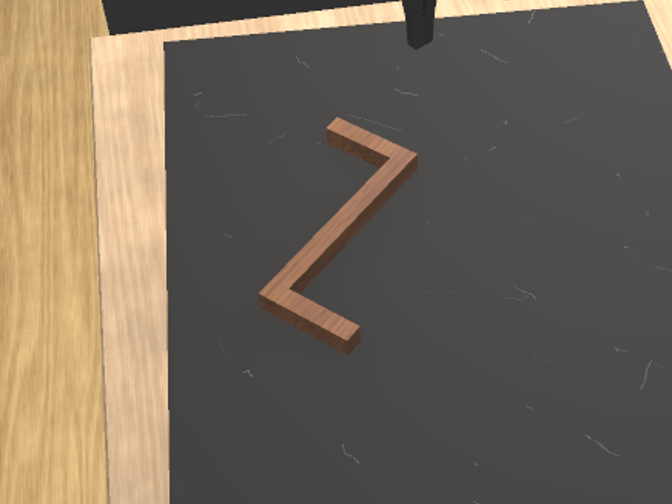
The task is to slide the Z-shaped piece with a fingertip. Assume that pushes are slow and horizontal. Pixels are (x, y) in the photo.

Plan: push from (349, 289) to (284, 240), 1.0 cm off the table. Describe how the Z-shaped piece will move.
It slides, and turns clockwise by about 20° (seen from above).
